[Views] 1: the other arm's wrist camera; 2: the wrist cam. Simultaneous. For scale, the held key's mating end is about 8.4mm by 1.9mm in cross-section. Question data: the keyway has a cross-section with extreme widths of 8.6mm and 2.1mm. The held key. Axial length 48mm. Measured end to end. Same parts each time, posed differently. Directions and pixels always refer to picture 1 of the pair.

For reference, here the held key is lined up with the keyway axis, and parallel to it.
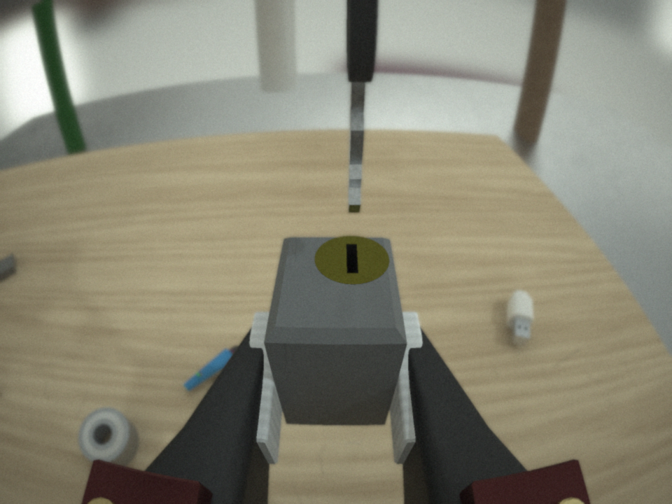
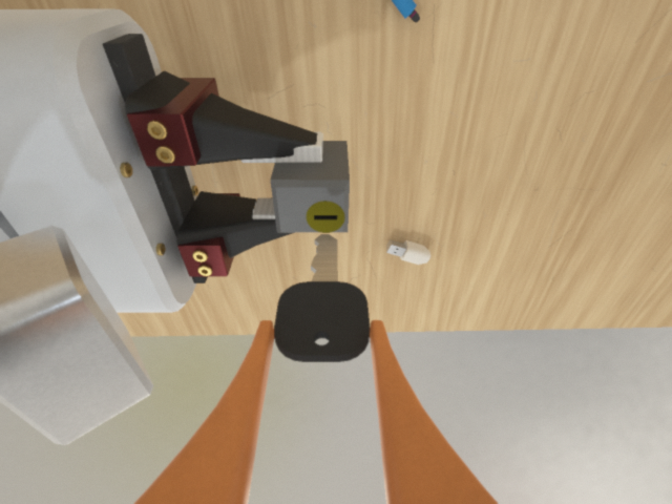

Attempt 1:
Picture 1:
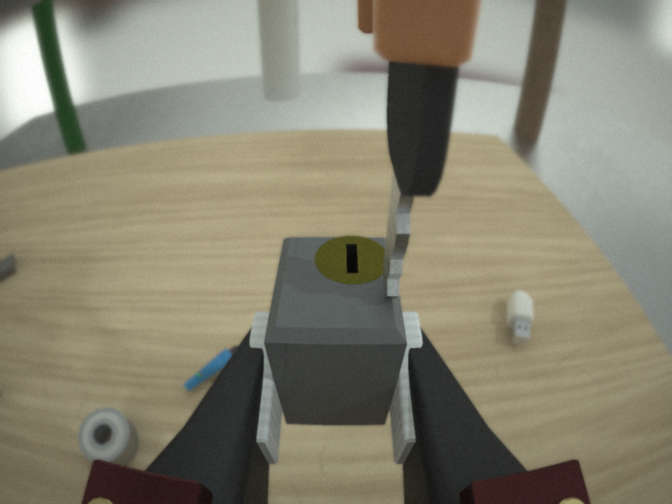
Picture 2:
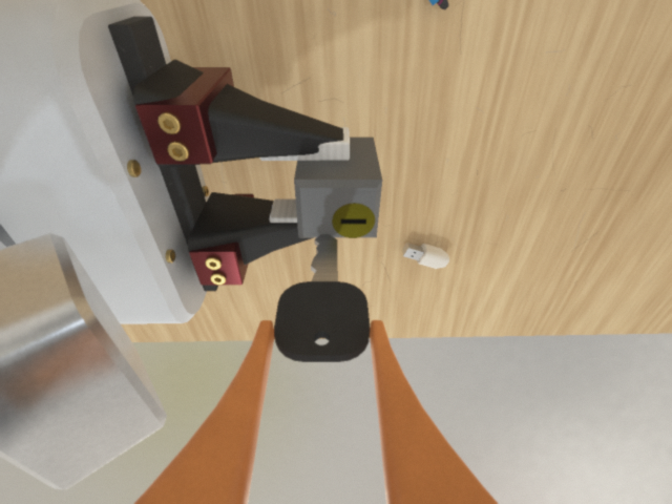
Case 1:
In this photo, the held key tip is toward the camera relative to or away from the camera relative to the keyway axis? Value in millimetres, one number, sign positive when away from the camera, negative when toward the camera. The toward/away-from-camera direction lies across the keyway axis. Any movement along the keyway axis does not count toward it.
-8.8

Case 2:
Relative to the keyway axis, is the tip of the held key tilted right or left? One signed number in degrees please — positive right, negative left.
0

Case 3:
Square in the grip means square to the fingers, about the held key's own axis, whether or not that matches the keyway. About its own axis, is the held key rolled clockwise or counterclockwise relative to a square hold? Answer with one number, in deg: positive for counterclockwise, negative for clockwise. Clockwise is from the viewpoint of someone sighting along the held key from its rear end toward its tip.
0
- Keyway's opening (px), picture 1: (352, 258)
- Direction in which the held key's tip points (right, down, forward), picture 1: [0.00, 0.77, 0.63]

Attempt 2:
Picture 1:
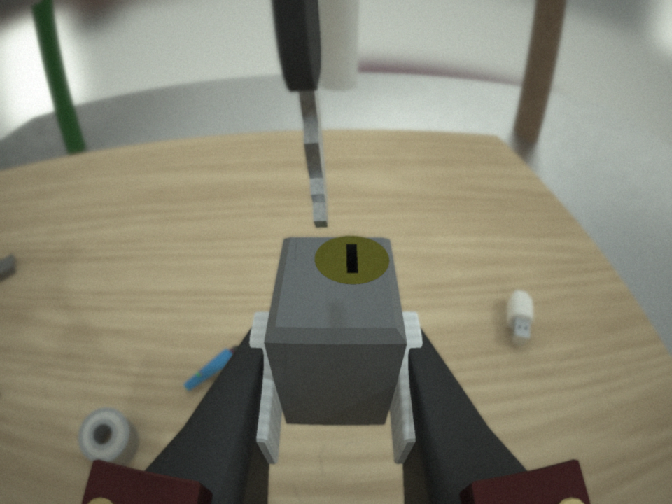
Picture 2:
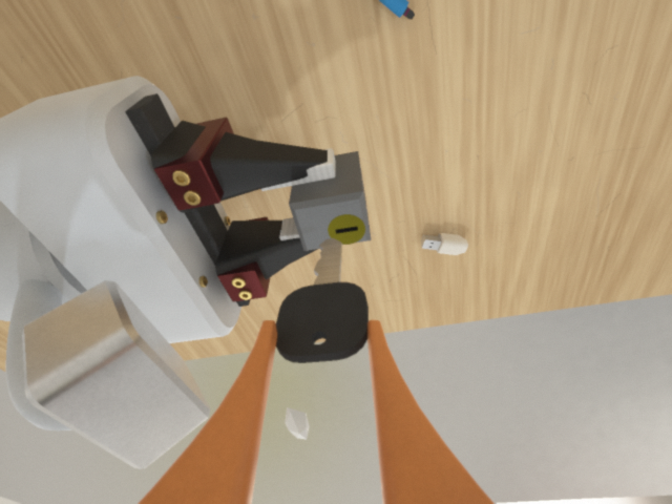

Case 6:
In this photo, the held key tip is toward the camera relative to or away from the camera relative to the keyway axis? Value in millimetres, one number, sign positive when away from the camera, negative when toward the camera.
-5.2

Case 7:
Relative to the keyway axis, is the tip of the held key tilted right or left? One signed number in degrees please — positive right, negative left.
3

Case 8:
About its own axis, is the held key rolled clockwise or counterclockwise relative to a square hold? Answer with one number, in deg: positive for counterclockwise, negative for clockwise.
12
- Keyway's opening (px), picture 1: (352, 258)
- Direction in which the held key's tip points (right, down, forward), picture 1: [0.06, 0.74, 0.67]

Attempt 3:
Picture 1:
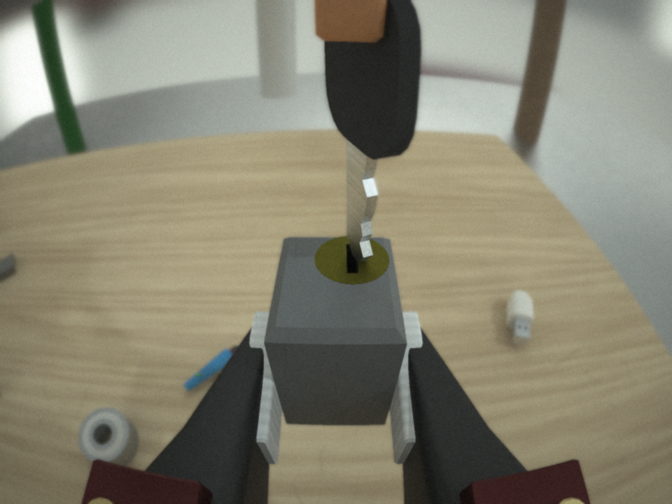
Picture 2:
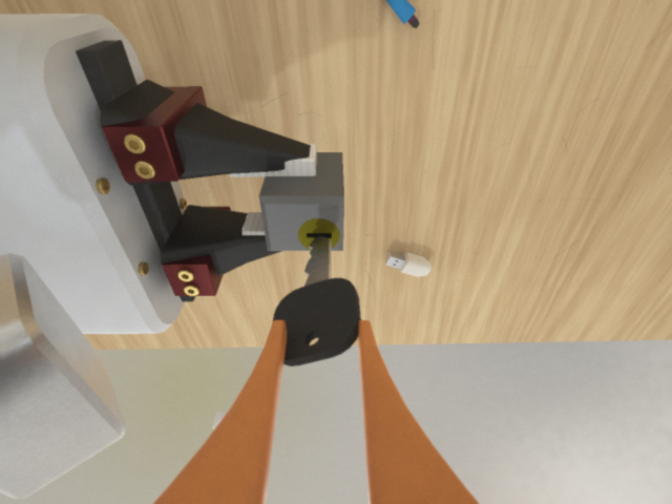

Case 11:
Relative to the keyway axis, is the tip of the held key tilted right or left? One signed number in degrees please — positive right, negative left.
1

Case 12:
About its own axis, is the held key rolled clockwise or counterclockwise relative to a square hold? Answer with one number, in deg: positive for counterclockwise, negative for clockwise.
22
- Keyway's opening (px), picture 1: (352, 258)
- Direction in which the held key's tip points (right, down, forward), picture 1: [0.02, 0.77, 0.63]

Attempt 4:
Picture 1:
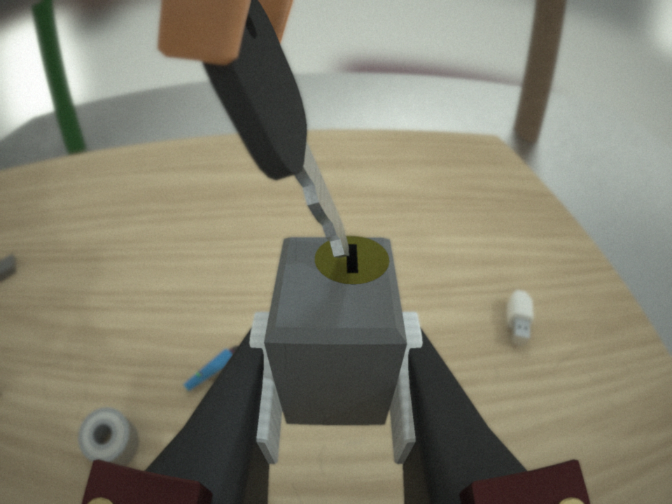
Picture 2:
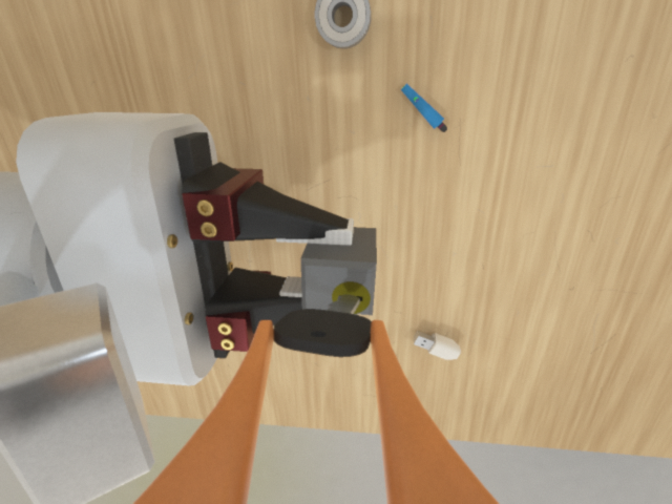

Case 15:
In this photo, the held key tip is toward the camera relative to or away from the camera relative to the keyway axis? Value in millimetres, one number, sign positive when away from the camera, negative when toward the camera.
-0.6

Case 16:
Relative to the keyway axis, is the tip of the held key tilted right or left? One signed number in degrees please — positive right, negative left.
18

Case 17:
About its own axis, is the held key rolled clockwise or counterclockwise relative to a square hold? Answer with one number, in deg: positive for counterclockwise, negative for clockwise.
-4
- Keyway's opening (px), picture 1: (352, 258)
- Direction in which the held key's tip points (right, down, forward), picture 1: [0.31, 0.65, 0.70]

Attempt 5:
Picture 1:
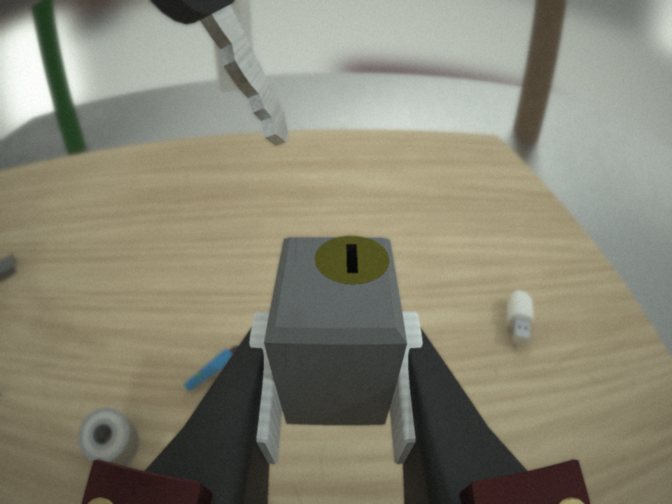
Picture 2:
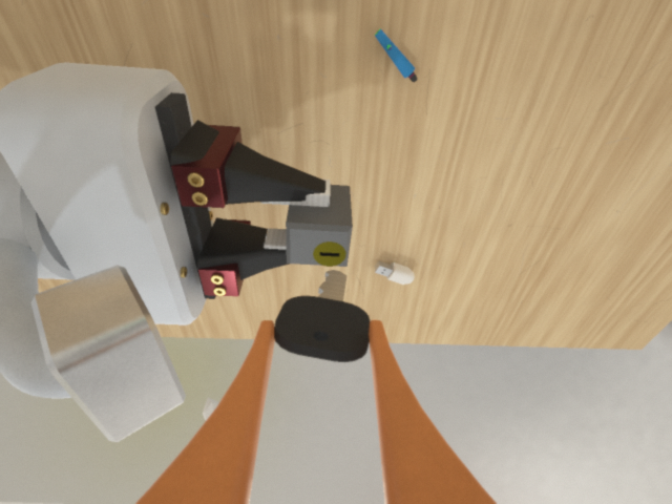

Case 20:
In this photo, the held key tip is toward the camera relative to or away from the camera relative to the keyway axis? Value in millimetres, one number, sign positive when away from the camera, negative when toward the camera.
2.3

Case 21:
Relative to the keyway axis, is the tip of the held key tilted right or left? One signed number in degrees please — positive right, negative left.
20

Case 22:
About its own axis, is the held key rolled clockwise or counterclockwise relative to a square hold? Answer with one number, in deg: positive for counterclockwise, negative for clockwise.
-9
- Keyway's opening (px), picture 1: (352, 258)
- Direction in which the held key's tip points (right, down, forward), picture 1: [0.34, 0.65, 0.68]
